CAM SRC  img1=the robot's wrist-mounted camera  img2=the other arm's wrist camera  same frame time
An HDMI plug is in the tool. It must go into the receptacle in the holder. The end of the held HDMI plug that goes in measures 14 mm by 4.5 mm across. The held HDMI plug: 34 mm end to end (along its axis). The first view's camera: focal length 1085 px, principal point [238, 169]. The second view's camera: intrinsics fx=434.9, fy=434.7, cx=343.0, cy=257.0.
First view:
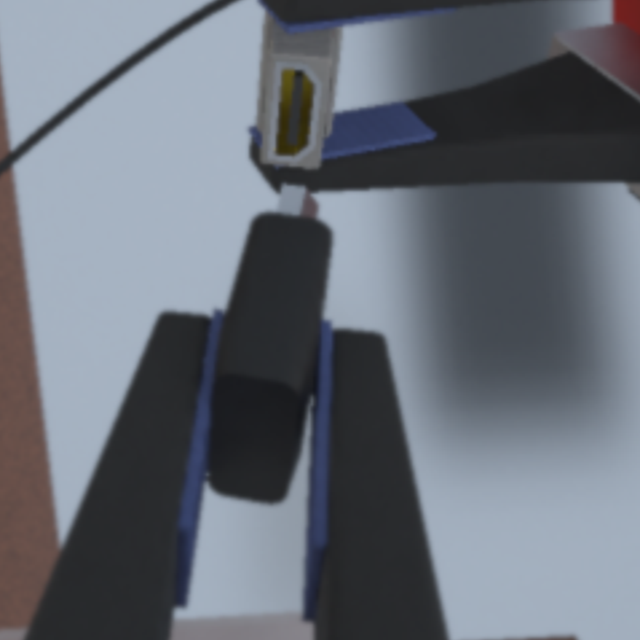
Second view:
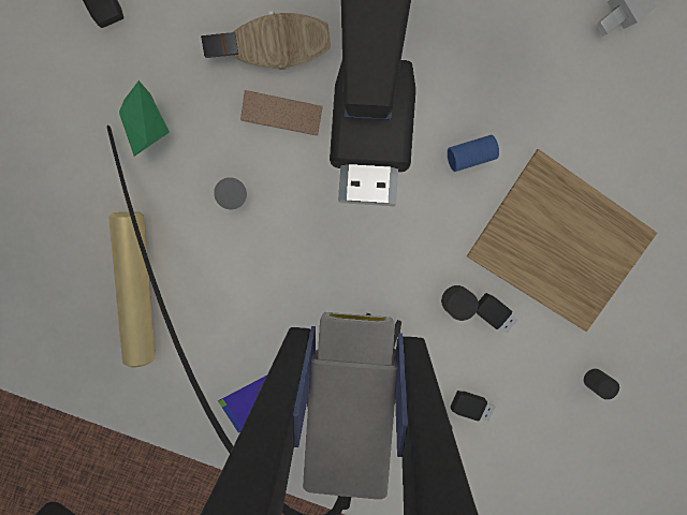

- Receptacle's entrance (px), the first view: [295, 114]
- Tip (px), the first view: [297, 233]
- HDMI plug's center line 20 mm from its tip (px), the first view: [272, 346]
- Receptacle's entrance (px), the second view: [357, 317]
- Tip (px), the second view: [366, 203]
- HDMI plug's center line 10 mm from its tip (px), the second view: [369, 162]
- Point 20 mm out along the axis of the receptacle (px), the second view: [363, 238]
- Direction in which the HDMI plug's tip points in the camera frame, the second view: [-0.07, 1.00, -0.01]
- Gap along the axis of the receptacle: 28.5 mm
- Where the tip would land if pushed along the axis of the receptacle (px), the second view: [358, 319]
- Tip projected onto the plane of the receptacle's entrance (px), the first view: [305, 113]
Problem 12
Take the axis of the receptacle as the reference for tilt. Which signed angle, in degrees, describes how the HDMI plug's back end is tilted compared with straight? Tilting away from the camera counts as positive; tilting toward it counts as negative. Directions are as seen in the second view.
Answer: +5°
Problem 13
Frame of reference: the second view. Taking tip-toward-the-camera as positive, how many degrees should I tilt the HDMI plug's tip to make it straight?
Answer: -5 degrees
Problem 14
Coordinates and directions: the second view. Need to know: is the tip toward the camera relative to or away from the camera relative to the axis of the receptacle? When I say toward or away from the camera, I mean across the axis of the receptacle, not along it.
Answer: Toward
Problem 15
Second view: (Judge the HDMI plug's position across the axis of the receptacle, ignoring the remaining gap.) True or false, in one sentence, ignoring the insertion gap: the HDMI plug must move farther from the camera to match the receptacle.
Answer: True, it must move farther from the camera.
